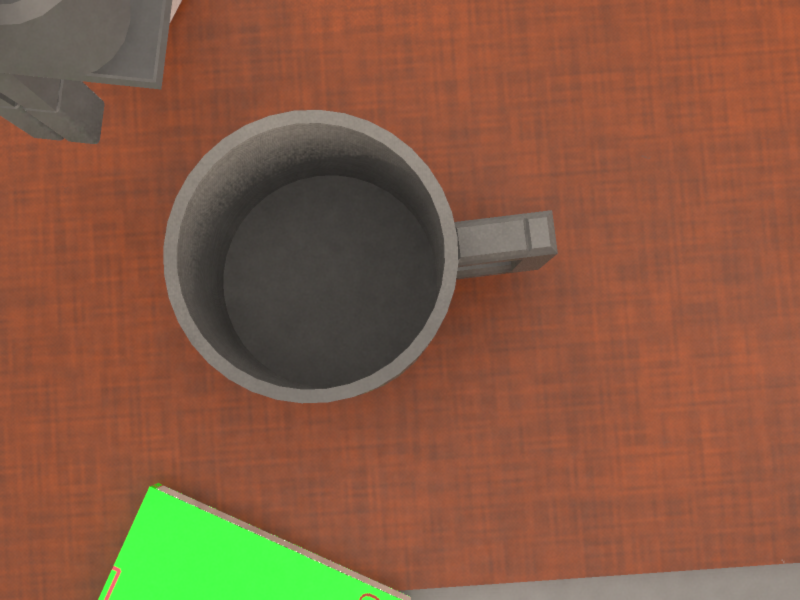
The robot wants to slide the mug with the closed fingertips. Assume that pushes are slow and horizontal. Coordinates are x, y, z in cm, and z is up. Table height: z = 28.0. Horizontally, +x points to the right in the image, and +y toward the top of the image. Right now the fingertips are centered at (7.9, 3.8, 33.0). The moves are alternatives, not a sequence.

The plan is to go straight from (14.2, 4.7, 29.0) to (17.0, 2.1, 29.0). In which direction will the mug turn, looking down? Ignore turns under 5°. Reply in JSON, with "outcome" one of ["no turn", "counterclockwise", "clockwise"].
{"outcome": "clockwise"}

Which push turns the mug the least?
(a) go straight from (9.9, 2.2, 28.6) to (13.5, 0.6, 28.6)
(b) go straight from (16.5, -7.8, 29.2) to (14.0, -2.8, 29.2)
(a)

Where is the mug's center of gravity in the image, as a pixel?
(343, 269)

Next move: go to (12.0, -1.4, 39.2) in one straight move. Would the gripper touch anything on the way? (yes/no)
no

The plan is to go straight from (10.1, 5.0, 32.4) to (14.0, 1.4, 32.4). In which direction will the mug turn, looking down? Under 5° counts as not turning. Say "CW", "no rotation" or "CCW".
no rotation

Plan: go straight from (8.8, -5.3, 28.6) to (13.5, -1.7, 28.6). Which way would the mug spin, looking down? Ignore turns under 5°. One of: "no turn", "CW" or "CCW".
no turn

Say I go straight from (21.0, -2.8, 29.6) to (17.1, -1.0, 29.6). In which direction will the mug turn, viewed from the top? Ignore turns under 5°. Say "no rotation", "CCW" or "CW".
no rotation

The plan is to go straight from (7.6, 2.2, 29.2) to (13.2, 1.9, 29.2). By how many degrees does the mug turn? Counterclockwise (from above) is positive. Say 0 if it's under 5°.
-11

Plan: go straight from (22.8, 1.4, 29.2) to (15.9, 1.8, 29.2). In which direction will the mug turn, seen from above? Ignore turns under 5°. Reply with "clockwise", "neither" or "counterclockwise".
counterclockwise

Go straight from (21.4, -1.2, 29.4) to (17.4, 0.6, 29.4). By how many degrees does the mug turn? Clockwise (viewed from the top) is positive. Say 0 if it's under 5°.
-20

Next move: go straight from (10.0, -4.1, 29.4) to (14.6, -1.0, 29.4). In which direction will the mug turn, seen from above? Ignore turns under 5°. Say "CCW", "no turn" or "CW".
no turn

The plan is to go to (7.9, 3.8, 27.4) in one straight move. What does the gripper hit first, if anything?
The table

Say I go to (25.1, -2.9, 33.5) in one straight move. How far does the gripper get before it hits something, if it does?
About 3.6 cm
